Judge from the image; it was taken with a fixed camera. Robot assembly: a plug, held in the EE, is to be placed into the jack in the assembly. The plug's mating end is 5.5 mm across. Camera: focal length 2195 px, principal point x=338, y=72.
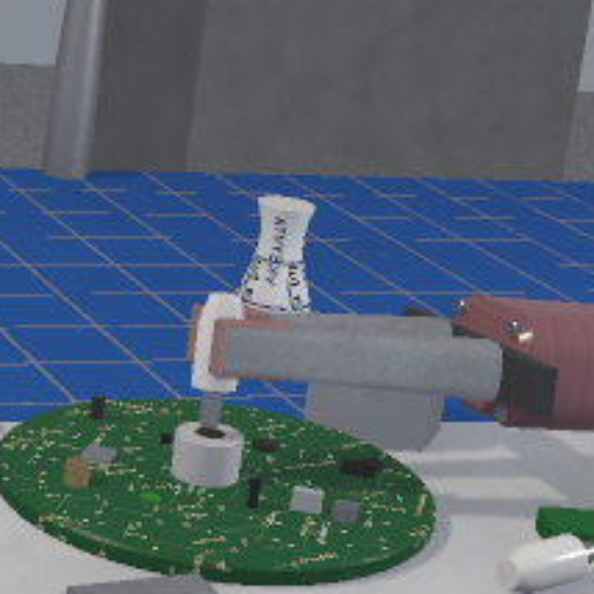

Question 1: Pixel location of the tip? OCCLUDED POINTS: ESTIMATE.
x=208, y=426

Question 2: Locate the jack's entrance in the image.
x=210, y=433

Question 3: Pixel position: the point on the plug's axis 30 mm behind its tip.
x=222, y=318

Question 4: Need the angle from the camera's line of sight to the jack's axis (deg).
70°

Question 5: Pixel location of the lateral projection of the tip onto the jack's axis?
x=211, y=423

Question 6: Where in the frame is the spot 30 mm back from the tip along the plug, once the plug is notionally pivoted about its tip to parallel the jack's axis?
x=223, y=321

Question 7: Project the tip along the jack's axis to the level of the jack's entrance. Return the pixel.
x=206, y=436

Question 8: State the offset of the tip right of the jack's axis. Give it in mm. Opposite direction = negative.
-0.8

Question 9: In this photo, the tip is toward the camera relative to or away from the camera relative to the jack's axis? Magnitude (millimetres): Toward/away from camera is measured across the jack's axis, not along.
Hard to tell from this view: probably between 9.0 mm toward and 1.0 mm away. I'd look again from closer, or from another side.

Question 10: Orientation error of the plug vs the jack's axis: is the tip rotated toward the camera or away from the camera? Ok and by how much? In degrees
Toward, 8°
